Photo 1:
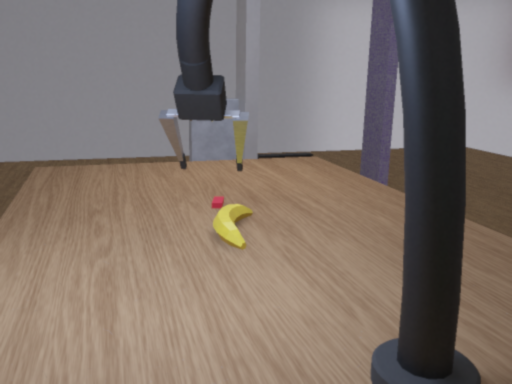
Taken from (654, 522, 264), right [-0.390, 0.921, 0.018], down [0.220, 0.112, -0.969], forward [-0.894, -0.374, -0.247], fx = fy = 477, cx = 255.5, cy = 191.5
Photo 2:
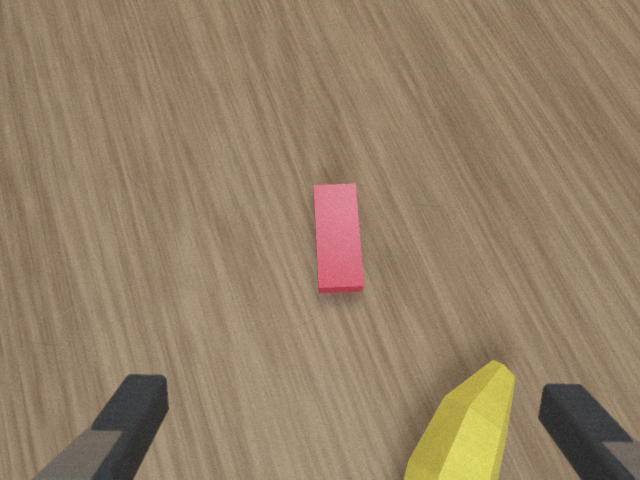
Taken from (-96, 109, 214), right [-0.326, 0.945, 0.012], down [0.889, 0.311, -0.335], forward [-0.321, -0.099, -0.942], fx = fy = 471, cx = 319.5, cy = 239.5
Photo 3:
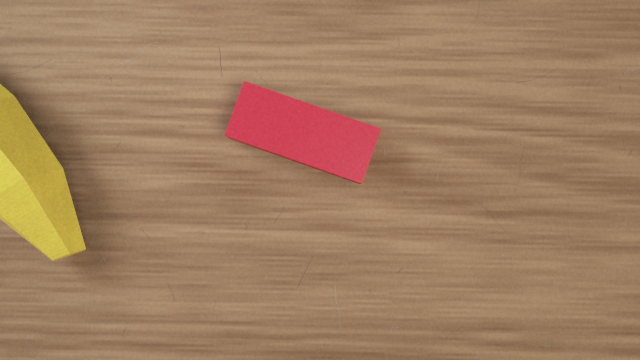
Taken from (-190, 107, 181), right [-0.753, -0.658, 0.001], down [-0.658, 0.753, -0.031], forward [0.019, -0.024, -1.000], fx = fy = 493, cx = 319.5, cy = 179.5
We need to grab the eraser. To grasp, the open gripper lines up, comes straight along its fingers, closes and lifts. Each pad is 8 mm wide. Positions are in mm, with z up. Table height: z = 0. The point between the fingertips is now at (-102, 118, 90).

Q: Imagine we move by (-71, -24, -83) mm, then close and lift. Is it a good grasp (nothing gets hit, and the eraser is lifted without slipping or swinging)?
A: Yes.

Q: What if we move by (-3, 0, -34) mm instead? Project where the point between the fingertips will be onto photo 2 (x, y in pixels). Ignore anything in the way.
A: (348, 390)

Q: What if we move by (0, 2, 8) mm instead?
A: (363, 399)

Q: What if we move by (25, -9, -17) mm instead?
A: (289, 479)
